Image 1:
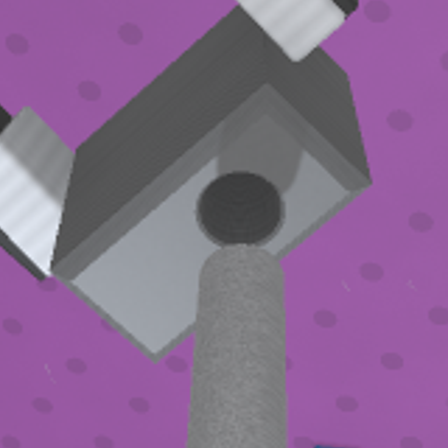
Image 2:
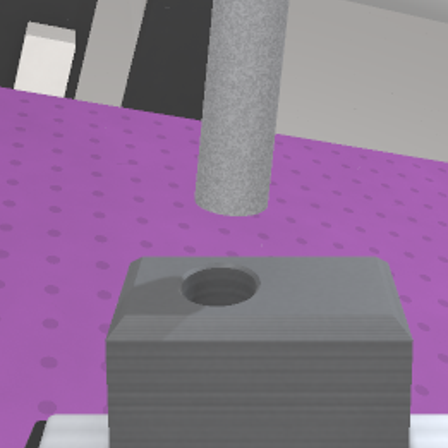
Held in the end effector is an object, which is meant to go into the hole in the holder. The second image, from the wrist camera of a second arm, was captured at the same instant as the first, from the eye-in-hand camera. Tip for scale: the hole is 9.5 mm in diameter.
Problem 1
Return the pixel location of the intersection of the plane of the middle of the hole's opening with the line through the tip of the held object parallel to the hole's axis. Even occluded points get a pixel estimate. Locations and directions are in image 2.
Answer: (231, 277)
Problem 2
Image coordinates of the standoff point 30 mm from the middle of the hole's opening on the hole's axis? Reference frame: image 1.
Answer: (245, 380)
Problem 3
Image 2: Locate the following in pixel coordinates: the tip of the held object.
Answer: (231, 201)
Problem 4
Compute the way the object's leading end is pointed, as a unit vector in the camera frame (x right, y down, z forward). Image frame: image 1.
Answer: [0.03, -0.40, 0.92]
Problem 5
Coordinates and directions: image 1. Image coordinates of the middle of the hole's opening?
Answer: (240, 211)
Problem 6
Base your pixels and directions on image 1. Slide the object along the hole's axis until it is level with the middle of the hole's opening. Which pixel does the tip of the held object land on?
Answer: (240, 227)
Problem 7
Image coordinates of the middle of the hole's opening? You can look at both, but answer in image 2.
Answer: (219, 283)
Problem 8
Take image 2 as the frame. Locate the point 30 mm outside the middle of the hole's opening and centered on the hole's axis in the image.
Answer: (216, 49)
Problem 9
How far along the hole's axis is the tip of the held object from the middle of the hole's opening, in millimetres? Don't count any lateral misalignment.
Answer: 10.2 mm
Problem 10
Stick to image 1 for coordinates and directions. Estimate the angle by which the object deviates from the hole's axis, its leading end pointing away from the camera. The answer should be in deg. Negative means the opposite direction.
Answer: -6
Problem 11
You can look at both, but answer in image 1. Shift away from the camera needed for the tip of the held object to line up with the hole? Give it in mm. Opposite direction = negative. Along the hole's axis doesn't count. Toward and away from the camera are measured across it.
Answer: -2.2
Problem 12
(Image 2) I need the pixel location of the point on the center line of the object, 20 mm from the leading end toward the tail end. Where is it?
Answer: (246, 43)
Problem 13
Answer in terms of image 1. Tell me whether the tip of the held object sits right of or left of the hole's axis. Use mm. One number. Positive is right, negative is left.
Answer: -0.1
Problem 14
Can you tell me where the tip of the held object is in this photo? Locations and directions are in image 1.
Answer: (241, 278)
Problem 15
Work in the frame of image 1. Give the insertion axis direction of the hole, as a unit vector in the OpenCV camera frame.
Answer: [-0.01, -0.30, 0.95]
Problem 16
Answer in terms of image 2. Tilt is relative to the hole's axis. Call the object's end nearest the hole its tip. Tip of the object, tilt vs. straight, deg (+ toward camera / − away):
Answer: 3°
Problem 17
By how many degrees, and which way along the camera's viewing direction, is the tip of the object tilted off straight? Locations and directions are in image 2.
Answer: 3° toward the camera
